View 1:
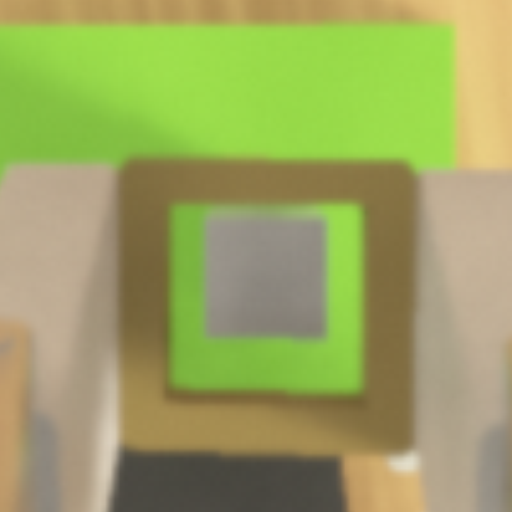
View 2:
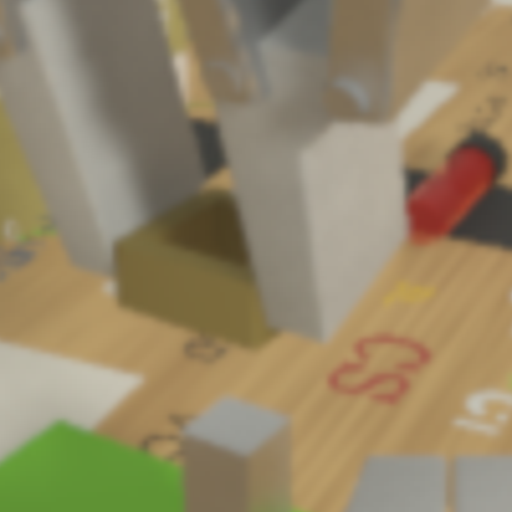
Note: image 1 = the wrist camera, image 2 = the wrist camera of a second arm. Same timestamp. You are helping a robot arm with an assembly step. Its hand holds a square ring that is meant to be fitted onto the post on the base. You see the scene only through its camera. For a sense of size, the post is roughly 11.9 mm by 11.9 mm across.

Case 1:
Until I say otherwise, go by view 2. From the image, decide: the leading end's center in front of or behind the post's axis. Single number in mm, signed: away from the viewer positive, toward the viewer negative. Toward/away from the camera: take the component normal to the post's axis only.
0.0

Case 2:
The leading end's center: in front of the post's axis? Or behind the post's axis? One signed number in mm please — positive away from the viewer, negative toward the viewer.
0.0

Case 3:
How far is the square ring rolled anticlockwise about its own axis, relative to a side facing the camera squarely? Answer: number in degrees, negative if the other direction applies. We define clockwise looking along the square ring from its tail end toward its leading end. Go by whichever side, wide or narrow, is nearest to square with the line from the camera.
-34.8

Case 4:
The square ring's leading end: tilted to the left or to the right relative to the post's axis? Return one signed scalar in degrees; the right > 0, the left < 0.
0.0
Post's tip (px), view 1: [265, 278]
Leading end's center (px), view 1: [265, 295]
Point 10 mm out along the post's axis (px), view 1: [265, 285]
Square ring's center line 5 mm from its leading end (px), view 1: [265, 300]
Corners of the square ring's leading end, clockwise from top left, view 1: [127, 156], [406, 158], [406, 438], [126, 430]
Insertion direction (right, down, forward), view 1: [0.15, 0.03, 0.99]
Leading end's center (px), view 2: [233, 294]
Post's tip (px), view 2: [236, 424]
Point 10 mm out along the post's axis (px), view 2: [235, 366]
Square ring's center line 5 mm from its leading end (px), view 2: [233, 262]
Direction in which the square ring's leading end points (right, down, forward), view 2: [0.01, 0.84, 0.54]
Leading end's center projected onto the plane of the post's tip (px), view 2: [235, 424]
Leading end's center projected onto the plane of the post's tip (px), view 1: [265, 278]
